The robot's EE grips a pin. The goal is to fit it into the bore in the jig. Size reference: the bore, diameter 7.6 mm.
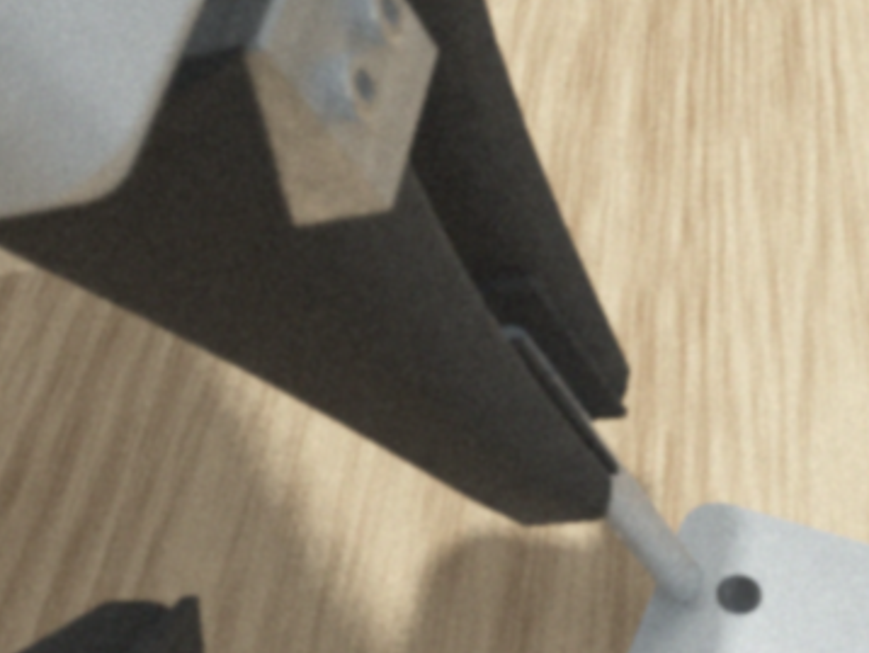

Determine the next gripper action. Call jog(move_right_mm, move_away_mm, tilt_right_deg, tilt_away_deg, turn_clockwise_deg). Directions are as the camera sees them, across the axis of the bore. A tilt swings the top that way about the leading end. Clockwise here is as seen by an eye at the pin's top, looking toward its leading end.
jog(9.1, -0.7, 21, 5, 0)

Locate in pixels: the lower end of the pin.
(683, 581)

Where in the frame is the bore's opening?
(739, 594)

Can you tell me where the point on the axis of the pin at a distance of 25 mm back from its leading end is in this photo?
(624, 506)

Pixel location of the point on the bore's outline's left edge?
(715, 592)

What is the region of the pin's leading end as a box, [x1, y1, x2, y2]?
[662, 561, 704, 601]

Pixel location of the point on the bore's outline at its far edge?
(740, 574)

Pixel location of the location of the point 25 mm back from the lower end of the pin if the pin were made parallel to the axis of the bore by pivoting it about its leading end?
(687, 492)

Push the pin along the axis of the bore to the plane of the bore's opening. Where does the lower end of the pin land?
(683, 585)

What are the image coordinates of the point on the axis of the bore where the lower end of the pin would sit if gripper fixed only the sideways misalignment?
(739, 590)
